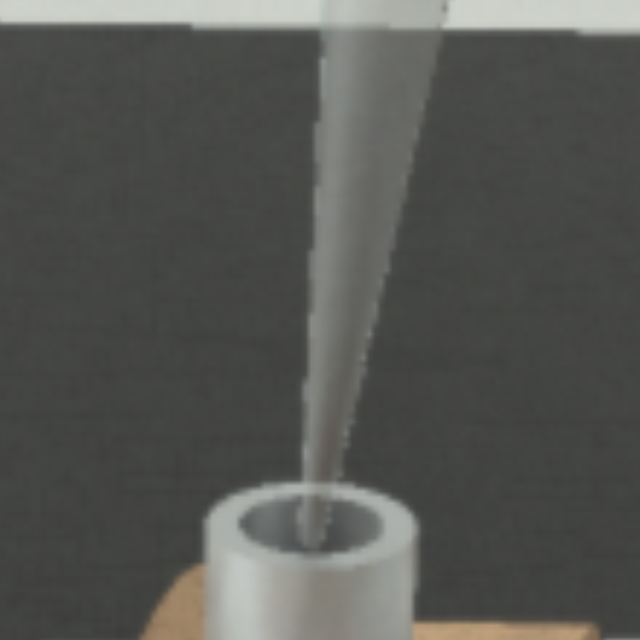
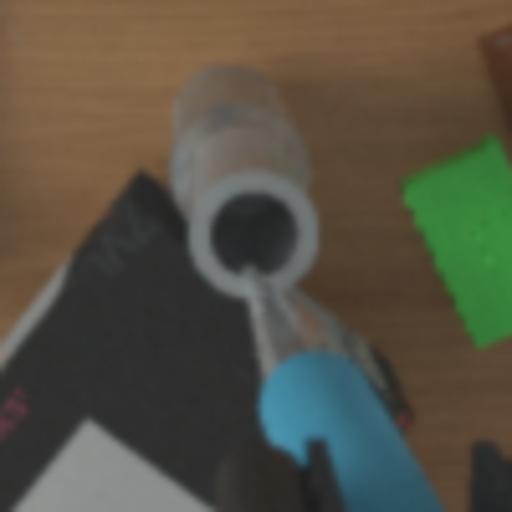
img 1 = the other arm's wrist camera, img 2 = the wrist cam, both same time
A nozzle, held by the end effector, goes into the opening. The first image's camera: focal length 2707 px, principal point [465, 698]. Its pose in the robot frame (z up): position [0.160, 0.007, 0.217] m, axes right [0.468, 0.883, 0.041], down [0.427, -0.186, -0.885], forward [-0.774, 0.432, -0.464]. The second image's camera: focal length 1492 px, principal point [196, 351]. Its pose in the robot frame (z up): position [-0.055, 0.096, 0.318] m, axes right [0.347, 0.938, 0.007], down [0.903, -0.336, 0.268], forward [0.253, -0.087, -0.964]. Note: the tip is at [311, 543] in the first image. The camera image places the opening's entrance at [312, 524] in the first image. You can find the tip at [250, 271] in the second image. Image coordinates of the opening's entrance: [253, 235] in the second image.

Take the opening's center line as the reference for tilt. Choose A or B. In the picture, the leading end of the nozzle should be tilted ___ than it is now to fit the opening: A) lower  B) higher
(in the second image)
A

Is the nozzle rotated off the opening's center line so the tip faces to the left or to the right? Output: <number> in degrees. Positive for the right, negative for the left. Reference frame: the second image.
-6

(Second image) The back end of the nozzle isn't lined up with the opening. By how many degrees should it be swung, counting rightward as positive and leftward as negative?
-6°

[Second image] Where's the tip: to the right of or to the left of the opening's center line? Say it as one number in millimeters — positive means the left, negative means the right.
+0.5

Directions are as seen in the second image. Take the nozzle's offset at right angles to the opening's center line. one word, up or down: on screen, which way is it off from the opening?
down

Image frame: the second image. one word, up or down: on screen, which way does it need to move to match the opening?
up
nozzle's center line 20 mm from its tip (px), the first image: [343, 306]
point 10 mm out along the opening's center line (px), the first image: [313, 406]
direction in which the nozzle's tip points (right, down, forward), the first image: [-0.15, 0.85, 0.51]
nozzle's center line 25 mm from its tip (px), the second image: [280, 334]
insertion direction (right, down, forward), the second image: [-0.01, -0.27, 0.96]
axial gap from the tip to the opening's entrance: 0.5 mm
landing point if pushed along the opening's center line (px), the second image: [249, 270]
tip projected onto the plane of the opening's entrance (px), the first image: [310, 548]

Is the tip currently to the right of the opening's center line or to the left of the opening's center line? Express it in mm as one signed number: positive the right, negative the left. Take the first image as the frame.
-0.1
